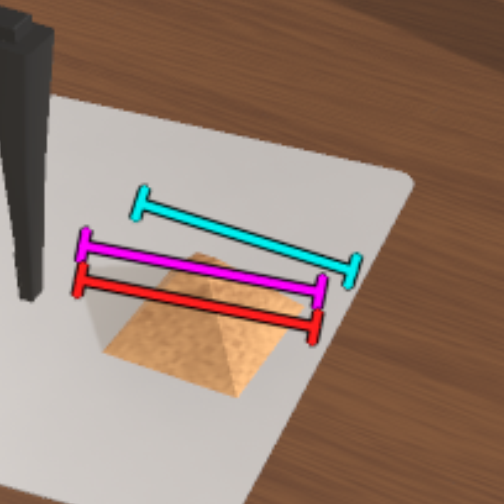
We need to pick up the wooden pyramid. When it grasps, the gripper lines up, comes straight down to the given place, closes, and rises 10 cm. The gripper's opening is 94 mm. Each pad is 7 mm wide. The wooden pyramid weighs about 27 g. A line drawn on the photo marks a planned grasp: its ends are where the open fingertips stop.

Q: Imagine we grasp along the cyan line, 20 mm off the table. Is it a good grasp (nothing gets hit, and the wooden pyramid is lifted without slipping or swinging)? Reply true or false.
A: false
